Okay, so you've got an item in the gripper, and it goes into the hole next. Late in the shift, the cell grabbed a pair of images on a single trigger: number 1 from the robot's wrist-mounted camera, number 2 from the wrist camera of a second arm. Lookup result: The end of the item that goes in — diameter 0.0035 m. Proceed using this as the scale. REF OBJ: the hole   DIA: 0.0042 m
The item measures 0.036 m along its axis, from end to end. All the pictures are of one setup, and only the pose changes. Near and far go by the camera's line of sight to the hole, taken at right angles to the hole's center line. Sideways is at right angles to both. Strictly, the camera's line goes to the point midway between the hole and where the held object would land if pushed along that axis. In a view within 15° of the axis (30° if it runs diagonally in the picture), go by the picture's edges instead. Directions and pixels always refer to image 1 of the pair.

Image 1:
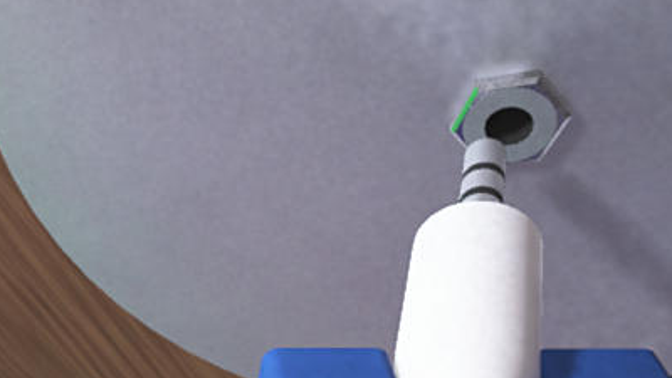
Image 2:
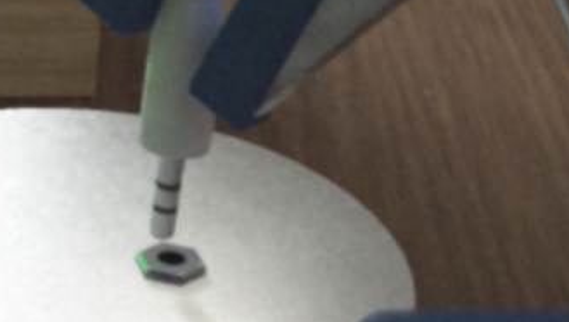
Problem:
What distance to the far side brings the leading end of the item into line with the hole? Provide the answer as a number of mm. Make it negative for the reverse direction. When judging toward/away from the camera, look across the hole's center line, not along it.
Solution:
-0.4
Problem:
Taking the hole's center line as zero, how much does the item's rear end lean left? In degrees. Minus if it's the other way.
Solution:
-0.8
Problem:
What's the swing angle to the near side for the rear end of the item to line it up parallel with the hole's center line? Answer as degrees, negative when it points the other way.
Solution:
-1.7
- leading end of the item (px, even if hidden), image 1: [485, 151]

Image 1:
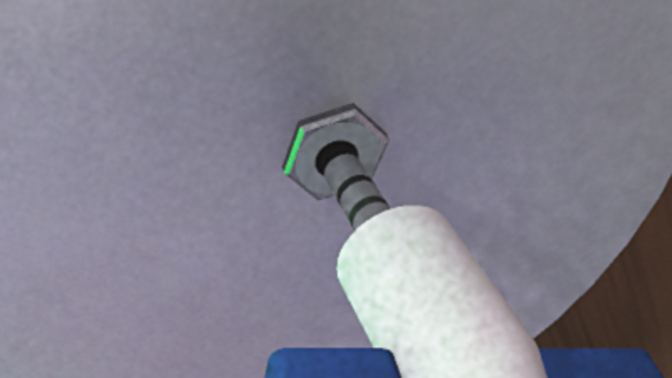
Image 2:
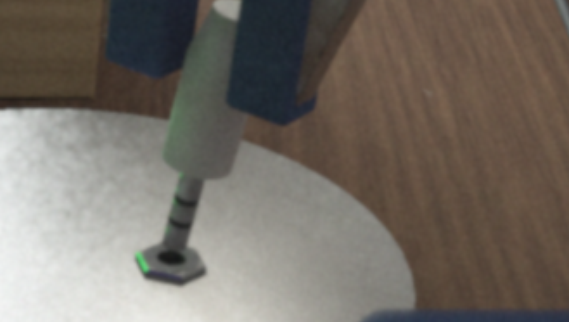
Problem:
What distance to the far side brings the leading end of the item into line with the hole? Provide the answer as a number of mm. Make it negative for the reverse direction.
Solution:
+0.1
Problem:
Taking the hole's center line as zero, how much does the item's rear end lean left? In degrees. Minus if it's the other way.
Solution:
-7.3
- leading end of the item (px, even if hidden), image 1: [340, 167]
